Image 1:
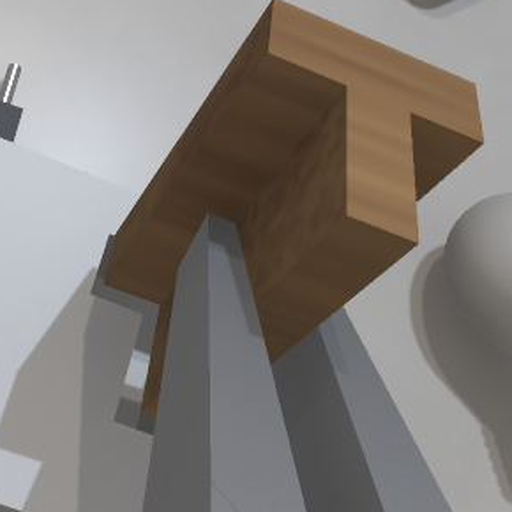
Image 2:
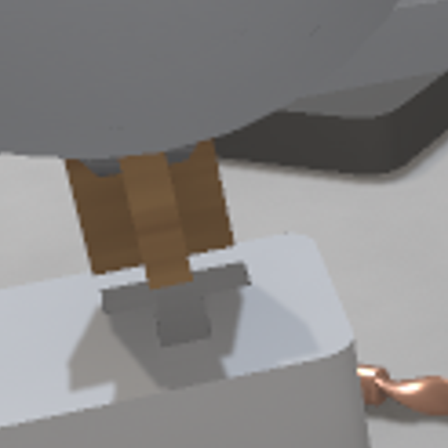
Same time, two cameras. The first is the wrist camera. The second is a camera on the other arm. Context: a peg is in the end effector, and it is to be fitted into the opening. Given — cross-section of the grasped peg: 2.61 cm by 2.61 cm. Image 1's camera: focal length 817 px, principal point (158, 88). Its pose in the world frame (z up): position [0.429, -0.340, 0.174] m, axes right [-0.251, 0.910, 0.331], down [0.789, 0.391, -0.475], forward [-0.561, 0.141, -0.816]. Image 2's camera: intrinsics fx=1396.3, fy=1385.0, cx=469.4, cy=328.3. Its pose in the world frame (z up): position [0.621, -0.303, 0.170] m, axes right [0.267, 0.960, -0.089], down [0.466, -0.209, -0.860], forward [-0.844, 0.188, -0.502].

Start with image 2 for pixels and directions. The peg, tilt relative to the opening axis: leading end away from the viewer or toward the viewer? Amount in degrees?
10° toward
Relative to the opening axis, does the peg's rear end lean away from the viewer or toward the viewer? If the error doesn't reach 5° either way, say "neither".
Away
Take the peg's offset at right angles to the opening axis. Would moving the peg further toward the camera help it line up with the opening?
No
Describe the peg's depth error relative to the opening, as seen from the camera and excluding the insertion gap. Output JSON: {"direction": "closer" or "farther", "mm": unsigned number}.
{"direction": "closer", "mm": 1}
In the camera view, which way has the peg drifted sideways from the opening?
To the left
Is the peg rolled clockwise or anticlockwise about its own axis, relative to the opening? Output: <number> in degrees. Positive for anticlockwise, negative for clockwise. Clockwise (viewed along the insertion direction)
2
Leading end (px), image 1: (179, 335)
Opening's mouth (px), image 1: (164, 342)
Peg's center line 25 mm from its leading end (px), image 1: (254, 256)
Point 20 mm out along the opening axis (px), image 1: (212, 310)
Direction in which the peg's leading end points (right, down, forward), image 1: [-0.36, 0.61, 0.70]
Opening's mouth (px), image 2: (179, 307)
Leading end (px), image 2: (166, 266)
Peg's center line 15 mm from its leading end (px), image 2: (147, 186)
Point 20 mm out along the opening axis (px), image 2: (157, 210)
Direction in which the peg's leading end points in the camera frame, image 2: [0.14, 0.93, 0.34]
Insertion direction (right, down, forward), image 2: [0.09, 0.86, 0.50]
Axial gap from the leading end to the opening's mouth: 9 mm
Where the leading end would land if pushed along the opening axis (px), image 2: (176, 311)
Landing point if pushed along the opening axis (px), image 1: (158, 349)
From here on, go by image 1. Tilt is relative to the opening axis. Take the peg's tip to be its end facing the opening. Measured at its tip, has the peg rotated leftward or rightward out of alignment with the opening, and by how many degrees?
Leftward, 2°
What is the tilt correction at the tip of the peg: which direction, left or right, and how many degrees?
Right, 2°
